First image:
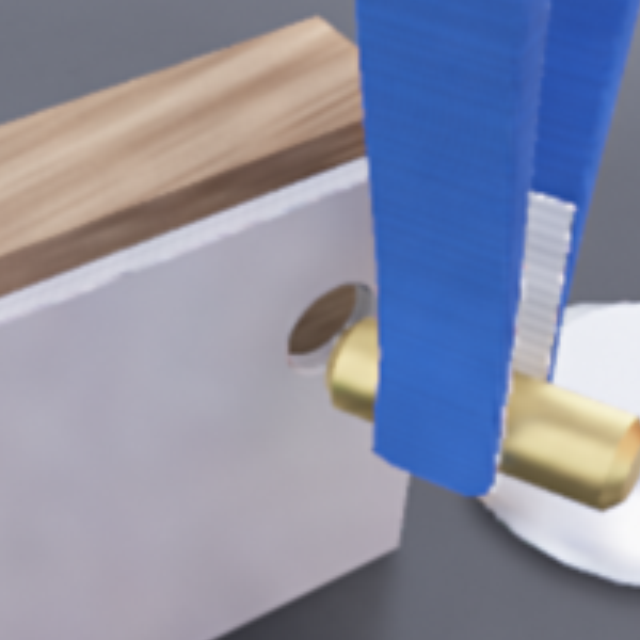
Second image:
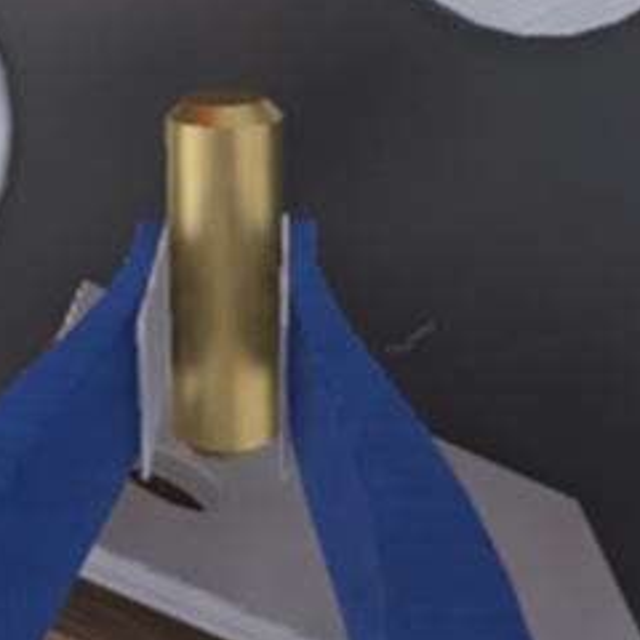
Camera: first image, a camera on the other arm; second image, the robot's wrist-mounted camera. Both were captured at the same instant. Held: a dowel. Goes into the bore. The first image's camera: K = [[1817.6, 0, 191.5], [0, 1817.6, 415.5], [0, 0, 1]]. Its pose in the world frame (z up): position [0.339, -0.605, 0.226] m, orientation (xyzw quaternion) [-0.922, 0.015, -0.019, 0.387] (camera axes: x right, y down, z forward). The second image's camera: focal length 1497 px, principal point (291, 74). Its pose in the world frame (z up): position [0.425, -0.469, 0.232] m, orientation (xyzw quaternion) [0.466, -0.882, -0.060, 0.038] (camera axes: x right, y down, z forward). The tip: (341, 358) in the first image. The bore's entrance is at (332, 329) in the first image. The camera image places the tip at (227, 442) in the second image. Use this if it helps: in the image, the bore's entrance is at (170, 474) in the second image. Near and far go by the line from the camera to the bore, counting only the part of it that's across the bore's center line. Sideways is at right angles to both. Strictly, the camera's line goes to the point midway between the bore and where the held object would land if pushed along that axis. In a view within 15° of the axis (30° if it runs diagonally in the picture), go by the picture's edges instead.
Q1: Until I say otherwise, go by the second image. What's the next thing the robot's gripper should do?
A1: Tilt the dowel's back end 25 degrees right and 7 degrees farther from the camera, pivoting on its tip. Move the dowel 4.5 mm left and 2.0 mm farther from the camera. Then slide it straight in.

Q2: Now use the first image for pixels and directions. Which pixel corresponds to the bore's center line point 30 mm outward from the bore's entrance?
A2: (468, 461)

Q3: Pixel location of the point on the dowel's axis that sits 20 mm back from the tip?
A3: (476, 409)

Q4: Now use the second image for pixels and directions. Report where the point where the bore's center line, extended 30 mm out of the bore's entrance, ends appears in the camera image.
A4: (275, 257)

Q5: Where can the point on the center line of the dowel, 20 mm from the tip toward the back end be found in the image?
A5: (226, 282)

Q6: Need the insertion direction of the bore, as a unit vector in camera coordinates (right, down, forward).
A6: [-0.43, 0.90, 0.12]

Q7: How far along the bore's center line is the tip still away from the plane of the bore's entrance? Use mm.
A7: 7.6 mm

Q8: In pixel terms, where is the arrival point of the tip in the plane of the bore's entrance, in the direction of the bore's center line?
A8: (201, 496)

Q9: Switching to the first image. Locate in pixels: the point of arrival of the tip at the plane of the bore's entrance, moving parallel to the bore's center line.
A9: (308, 326)
